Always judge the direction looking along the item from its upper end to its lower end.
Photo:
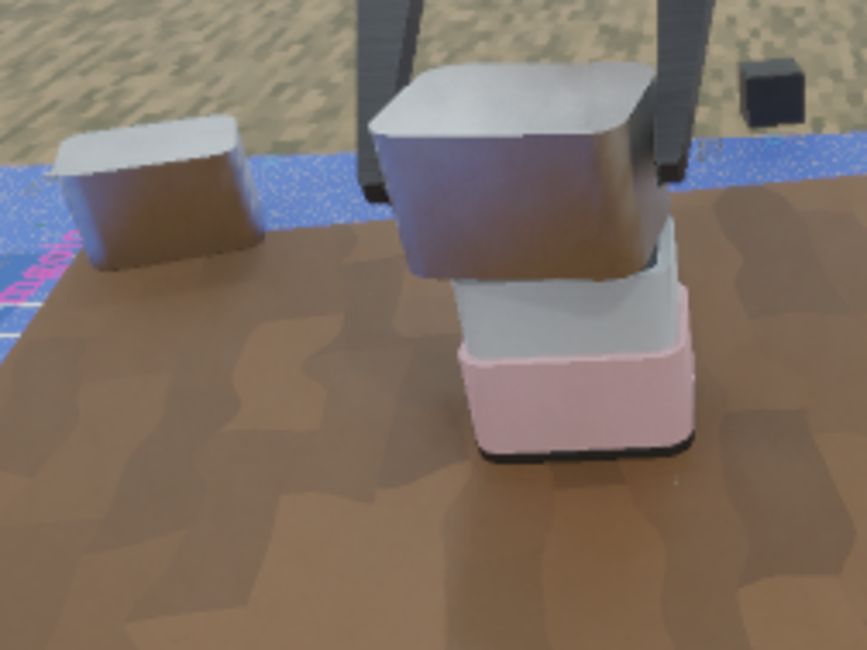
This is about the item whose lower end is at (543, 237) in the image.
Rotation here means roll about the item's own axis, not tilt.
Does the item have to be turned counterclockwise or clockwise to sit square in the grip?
counterclockwise
